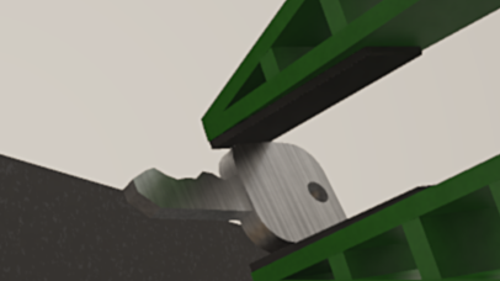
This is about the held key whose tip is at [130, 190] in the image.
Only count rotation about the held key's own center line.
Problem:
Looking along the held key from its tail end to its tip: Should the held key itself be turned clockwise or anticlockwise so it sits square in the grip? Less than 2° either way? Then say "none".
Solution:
Anticlockwise

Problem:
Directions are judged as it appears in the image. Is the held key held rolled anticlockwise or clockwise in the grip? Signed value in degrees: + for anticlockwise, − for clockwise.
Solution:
13
